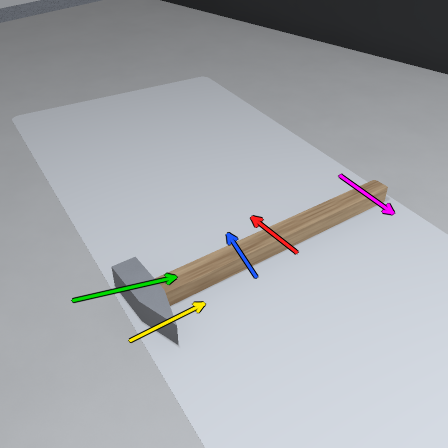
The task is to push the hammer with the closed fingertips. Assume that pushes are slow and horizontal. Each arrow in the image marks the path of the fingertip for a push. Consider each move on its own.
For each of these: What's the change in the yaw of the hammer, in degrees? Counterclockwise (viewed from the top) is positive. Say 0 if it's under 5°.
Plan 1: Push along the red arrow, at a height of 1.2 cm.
23
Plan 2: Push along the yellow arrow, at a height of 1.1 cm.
39
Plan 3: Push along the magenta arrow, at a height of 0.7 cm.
-11
